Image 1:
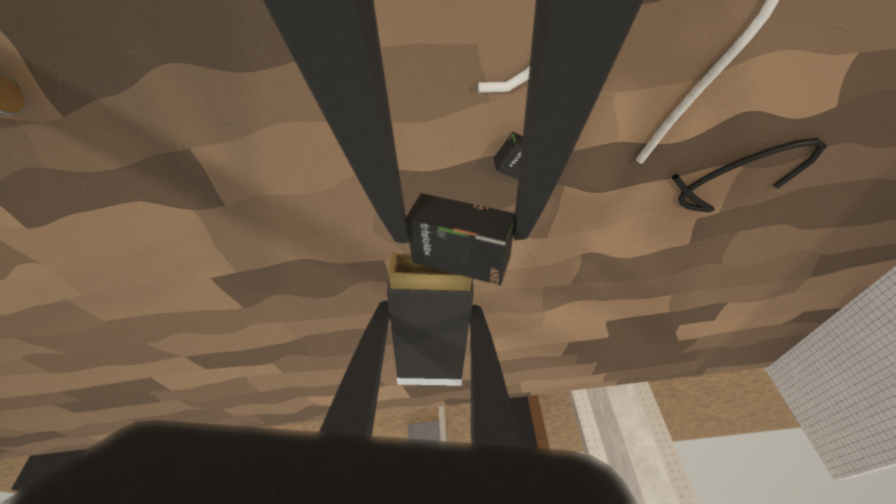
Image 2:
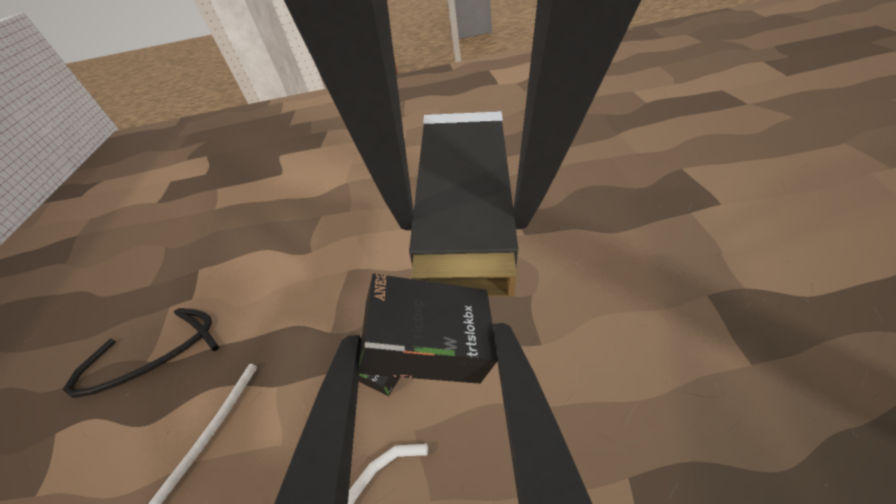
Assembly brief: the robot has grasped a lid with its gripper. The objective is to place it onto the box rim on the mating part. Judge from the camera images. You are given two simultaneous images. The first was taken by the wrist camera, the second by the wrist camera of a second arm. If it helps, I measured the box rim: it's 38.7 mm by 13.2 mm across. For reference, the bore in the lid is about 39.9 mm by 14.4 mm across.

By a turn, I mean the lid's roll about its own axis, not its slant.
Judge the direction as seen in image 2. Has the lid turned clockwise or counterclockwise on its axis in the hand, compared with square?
clockwise

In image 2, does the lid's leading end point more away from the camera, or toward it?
away

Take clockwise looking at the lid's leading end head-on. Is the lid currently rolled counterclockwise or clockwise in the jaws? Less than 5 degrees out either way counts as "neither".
counterclockwise

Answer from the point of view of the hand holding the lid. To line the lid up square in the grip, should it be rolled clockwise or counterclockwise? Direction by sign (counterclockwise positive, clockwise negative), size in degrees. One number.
20
